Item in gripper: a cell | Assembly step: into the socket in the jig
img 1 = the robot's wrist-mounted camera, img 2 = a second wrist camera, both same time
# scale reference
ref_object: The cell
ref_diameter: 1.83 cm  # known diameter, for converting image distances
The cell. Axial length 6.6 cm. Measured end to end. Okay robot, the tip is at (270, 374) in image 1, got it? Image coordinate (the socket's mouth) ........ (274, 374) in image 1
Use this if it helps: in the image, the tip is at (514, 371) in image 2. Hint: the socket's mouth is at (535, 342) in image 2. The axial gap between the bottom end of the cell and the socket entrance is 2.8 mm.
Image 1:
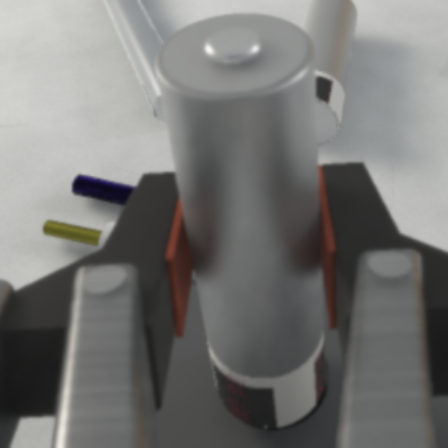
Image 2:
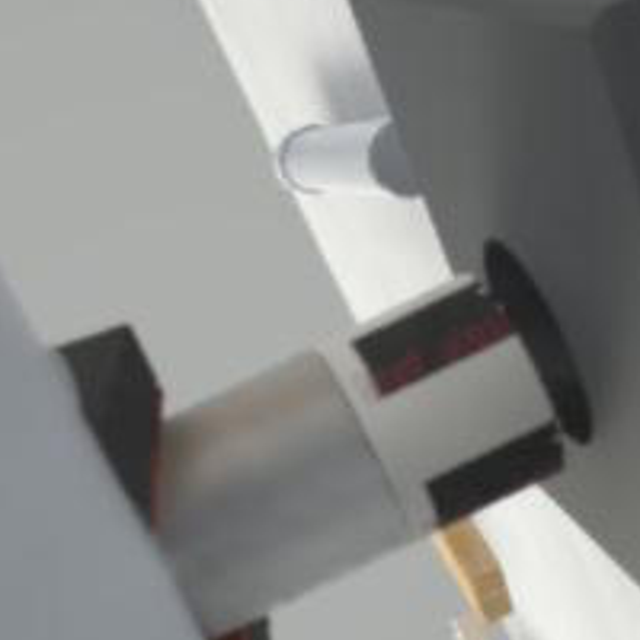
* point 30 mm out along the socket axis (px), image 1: (264, 258)
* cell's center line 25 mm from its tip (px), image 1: (259, 277)
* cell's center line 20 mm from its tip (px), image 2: (295, 477)
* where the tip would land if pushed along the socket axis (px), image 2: (545, 356)
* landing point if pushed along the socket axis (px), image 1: (271, 384)
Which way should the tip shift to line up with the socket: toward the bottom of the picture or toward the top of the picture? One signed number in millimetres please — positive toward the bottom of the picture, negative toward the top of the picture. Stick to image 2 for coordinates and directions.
-1.4
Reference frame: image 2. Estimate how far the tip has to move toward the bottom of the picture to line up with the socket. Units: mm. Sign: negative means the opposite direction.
-1.4
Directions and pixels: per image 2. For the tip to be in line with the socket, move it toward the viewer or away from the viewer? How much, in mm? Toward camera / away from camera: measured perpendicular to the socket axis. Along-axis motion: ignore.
1.1 mm away
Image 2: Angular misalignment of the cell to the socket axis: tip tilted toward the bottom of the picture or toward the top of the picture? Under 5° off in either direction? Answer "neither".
neither
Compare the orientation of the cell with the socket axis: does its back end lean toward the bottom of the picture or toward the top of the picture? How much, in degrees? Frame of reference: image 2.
1° down
